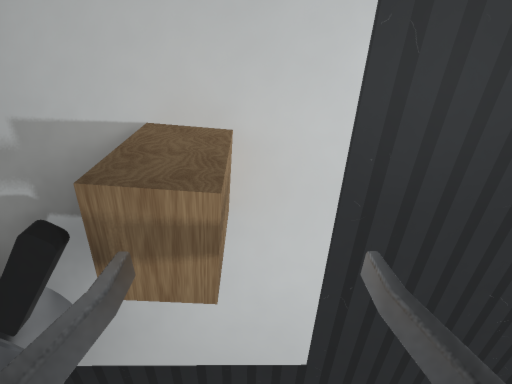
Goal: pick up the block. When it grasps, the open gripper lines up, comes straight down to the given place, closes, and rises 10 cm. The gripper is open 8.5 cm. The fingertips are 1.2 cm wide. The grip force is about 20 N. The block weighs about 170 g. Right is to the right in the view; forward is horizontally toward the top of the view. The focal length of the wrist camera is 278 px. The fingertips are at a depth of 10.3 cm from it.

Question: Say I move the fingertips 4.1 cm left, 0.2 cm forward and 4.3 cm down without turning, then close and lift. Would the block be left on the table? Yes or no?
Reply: No

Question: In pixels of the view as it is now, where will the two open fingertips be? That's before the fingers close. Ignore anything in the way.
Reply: [80, 200] and [252, 200]

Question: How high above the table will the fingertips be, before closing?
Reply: 5.8 cm

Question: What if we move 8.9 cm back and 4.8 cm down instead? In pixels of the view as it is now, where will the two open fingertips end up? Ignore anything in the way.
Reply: [187, 312] and [313, 311]

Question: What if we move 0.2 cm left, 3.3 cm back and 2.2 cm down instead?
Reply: [160, 282] and [332, 281]

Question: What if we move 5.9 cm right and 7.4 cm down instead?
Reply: [276, 175] and [416, 175]

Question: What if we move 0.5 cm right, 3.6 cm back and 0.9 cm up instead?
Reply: [156, 348] and [366, 346]

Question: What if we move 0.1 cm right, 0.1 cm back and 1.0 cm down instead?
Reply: [145, 247] and [356, 247]
